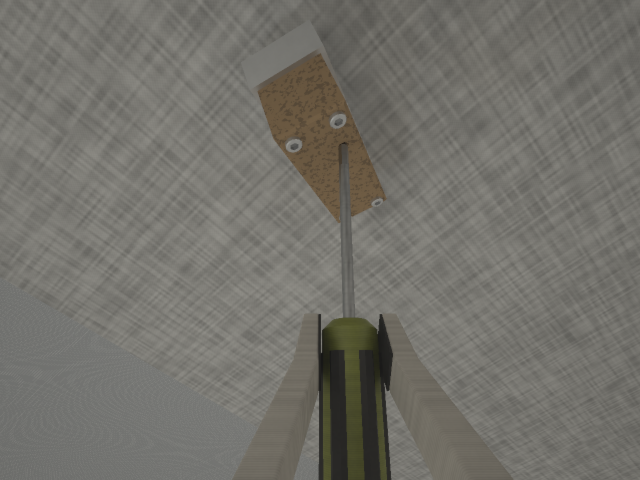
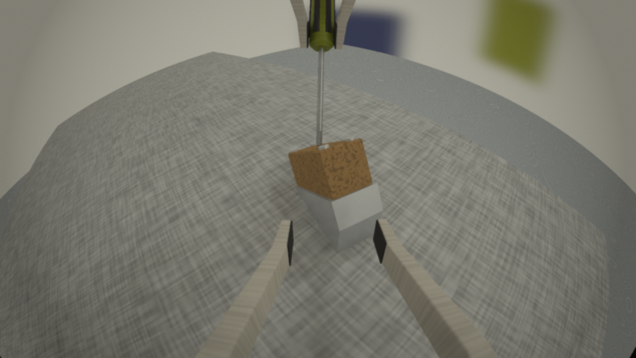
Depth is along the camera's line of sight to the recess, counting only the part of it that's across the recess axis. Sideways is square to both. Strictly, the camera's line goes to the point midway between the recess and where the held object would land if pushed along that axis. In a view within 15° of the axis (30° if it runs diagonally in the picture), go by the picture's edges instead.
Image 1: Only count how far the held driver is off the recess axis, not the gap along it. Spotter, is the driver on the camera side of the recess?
Yes
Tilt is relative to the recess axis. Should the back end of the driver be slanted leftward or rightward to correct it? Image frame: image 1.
It should be slanted rightward.
